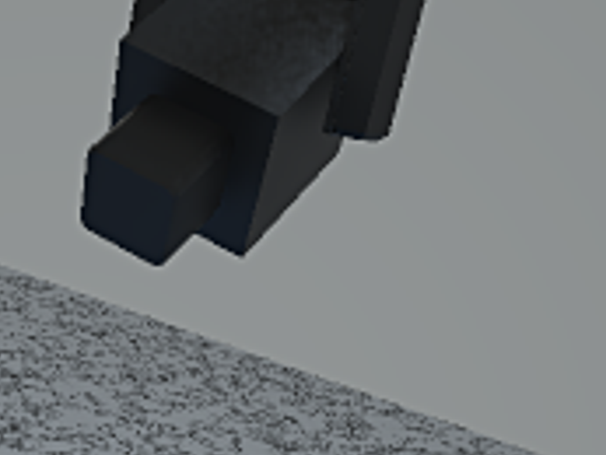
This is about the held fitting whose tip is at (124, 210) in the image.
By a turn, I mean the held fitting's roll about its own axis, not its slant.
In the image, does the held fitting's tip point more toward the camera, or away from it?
Toward
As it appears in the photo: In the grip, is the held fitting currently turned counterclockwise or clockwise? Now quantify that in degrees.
15 deg clockwise
